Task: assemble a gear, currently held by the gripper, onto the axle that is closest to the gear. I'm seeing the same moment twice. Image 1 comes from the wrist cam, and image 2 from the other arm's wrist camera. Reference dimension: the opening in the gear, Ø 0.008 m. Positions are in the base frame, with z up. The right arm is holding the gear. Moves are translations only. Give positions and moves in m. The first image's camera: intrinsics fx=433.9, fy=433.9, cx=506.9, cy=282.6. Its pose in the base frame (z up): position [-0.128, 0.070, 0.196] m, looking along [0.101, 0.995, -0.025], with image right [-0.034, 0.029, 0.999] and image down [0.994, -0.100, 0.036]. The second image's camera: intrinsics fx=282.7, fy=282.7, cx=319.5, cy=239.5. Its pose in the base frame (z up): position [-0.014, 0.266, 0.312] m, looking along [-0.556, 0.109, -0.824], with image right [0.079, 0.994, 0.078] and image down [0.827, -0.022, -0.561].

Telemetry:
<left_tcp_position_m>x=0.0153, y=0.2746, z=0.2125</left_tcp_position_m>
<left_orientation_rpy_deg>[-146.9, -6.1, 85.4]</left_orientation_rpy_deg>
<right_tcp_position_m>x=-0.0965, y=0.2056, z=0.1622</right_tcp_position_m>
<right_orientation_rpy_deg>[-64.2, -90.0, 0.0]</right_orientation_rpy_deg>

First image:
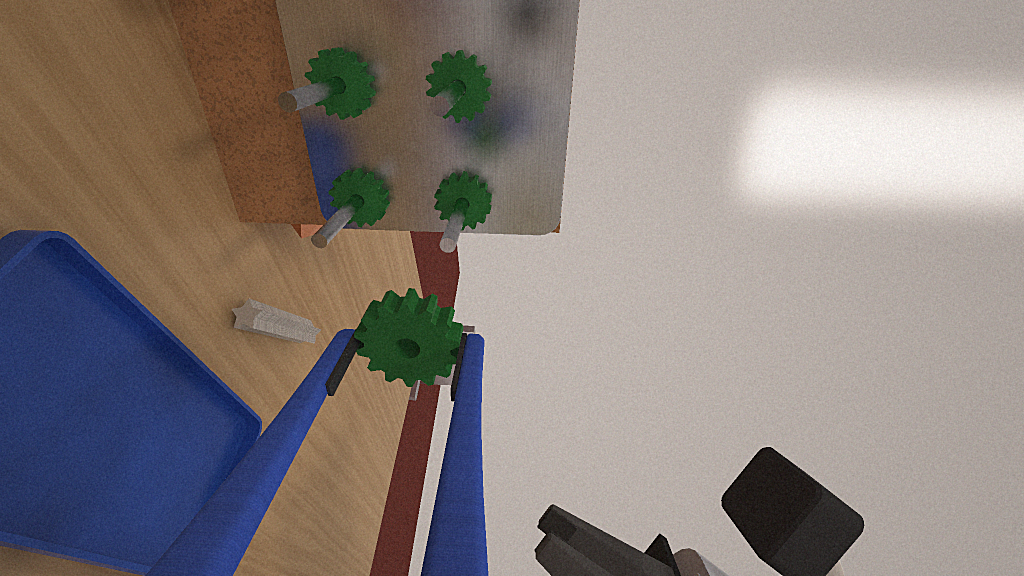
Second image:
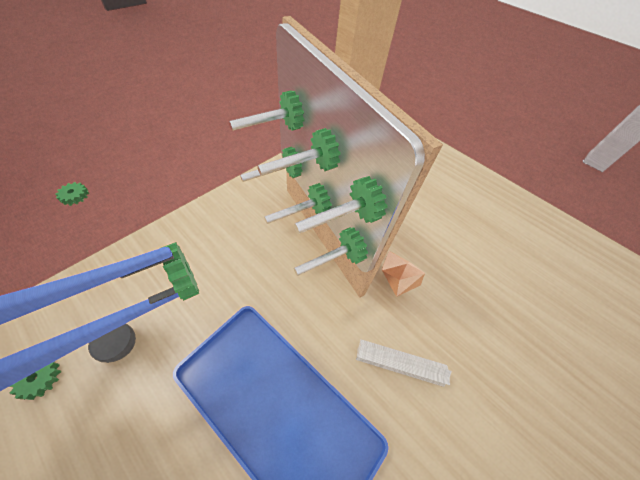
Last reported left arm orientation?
[-146.9, -6.1, 85.4]
